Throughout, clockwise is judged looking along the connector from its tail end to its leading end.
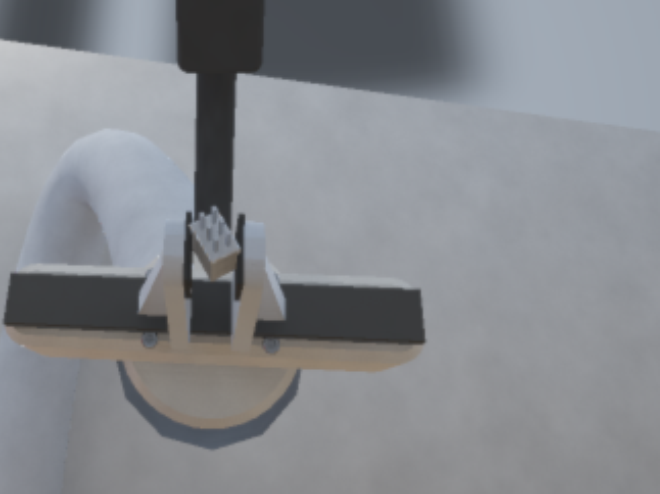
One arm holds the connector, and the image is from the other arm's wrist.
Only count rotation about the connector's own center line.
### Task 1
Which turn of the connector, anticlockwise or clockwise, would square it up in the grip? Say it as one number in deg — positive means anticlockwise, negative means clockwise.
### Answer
+31

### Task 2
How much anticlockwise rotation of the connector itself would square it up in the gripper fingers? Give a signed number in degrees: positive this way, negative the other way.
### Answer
+31
